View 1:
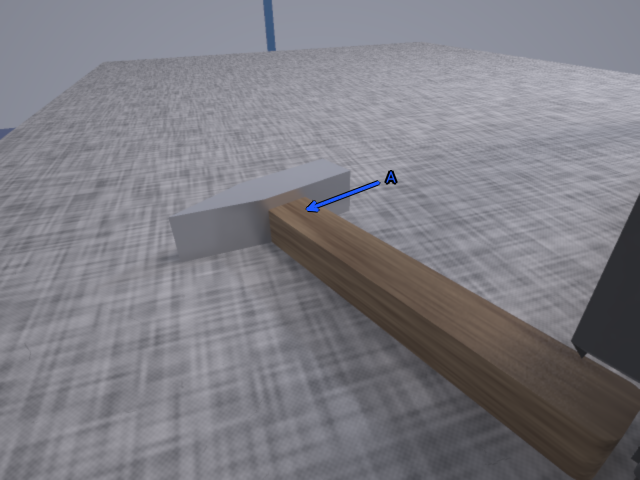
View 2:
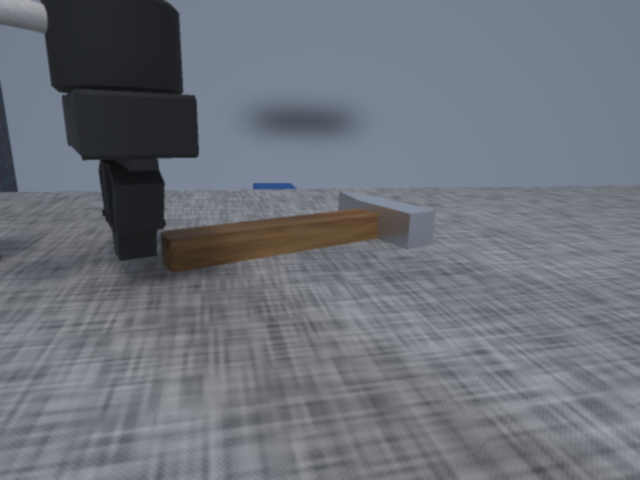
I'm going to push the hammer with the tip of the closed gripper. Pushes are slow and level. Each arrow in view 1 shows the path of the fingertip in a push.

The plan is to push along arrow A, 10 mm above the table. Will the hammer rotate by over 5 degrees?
No.
